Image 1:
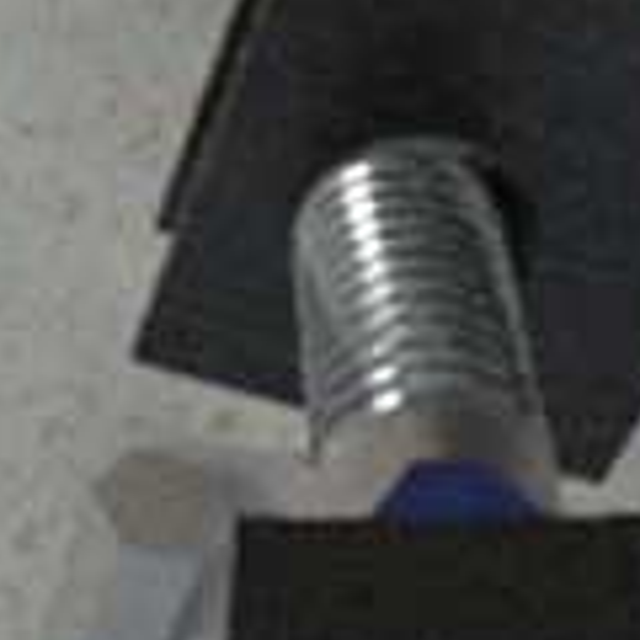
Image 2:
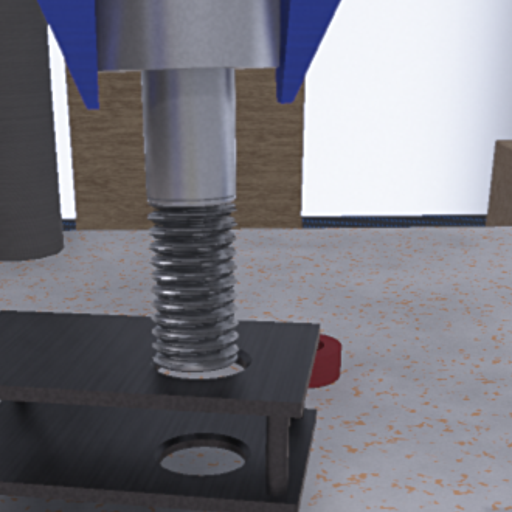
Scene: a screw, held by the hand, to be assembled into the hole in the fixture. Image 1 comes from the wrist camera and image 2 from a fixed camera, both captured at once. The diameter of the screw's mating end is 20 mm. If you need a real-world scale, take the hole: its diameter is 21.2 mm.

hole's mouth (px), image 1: [418, 237]
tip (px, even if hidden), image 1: [395, 228]
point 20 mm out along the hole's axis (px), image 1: [425, 366]
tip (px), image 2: [195, 360]
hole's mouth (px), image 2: [201, 360]
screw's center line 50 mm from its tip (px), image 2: [189, 133]
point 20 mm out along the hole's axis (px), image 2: [199, 276]
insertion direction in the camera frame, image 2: [0.02, 0.91, 0.42]
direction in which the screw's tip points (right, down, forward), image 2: [0.02, 0.93, 0.36]
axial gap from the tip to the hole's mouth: 1 mm
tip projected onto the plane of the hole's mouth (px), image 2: [196, 363]
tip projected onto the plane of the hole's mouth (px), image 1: [395, 224]
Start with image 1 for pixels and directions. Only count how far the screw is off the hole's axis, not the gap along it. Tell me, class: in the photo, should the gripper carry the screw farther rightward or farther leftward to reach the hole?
It should carry it farther rightward.
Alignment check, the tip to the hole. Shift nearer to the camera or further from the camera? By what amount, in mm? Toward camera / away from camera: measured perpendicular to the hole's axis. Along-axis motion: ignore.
further, 2 mm
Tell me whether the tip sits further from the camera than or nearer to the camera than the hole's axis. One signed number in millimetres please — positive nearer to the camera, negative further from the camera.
2
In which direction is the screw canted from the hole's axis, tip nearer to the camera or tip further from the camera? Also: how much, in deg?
0°
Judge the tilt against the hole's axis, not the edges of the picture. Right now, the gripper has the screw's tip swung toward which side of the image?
Left
